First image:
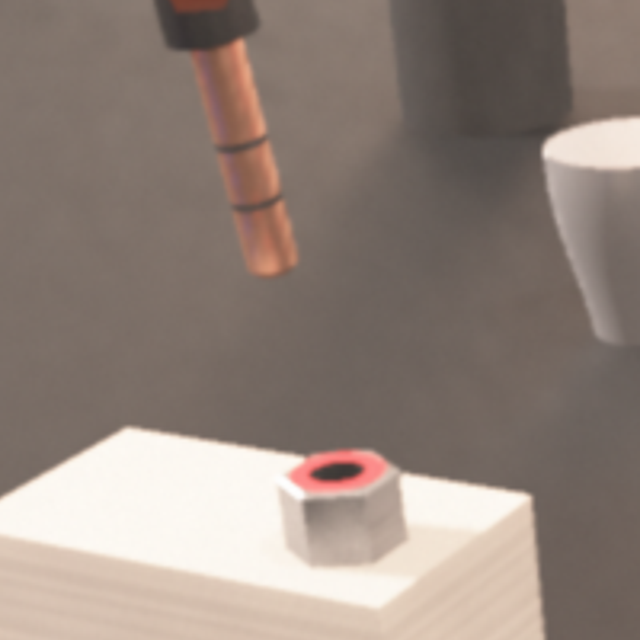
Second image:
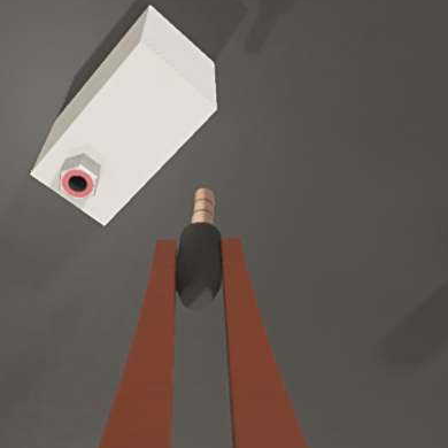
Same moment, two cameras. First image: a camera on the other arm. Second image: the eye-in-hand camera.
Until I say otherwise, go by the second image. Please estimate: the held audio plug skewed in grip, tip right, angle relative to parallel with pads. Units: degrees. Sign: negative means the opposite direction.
3

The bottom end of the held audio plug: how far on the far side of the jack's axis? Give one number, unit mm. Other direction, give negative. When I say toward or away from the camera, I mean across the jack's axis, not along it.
-9.5

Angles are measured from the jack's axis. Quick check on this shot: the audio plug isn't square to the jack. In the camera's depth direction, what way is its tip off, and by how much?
Away from the camera, 6°

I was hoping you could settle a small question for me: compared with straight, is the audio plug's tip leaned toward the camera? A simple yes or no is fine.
No

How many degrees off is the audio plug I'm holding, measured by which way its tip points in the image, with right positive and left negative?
3°

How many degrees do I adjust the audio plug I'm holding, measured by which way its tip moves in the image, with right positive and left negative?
-3°
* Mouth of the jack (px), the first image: [337, 472]
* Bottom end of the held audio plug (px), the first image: [275, 270]
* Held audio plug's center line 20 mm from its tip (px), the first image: [234, 115]
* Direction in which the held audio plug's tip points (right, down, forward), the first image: [0.17, 0.84, 0.52]
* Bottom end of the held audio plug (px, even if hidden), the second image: [204, 196]
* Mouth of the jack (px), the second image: [77, 183]
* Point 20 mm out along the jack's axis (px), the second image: [67, 215]
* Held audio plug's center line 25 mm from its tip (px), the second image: [201, 232]
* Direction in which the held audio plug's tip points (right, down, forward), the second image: [0.02, -0.48, 0.87]
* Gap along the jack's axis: 10.5 mm
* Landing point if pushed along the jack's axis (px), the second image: [204, 180]
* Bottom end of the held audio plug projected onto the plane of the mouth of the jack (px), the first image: [286, 351]
